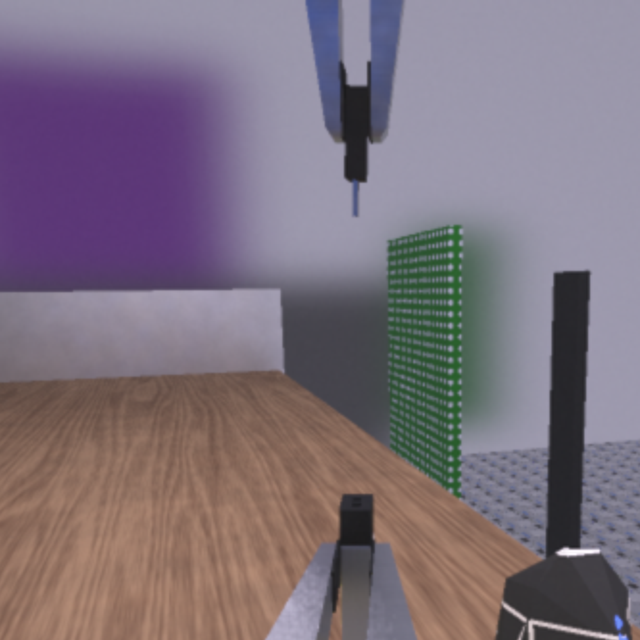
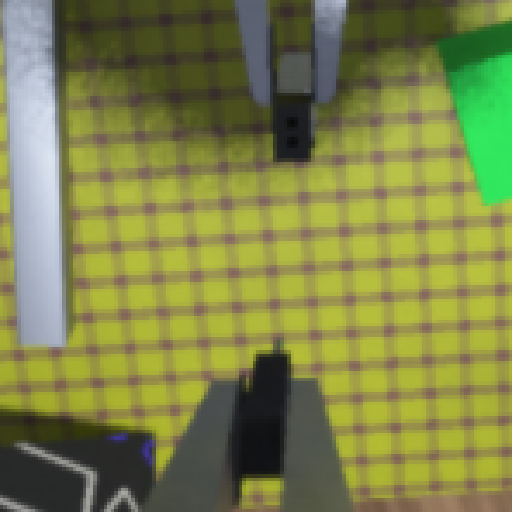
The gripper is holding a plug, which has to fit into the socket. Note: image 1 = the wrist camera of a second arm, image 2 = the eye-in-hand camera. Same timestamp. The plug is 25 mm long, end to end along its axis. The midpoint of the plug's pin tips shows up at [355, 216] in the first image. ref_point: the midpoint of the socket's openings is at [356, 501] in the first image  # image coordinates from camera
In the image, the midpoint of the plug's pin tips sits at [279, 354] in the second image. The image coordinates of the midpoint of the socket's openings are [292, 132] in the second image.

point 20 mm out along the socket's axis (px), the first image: [354, 413]
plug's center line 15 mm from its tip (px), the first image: [356, 142]
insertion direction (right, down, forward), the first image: [0.00, 0.97, 0.26]
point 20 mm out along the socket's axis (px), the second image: [287, 166]
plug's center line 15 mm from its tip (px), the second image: [268, 407]
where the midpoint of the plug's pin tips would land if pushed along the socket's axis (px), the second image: [295, 207]
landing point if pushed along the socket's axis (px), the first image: [359, 481]
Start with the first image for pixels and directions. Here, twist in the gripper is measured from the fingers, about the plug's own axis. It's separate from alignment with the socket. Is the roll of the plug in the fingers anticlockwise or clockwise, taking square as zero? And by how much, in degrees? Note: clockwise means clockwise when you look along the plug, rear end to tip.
Hard to tell from this view: probably between 23.0° clockwise and 10.0° anticlockwise. I'd look again from closer, or from another side.
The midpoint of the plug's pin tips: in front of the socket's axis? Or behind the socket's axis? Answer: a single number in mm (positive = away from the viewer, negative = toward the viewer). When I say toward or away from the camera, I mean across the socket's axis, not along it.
13.9
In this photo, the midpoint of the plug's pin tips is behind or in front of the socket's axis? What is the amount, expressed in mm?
13.9 mm behind
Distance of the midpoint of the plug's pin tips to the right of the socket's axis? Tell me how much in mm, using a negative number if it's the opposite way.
0.8
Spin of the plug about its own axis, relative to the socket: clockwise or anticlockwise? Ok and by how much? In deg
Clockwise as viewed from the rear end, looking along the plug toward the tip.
Unclear from this view: somewhere between 24.0° clockwise and 9.0° anticlockwise. A closer look or another angle would help.
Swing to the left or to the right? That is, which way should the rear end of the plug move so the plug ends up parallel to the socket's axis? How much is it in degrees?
2.3° left
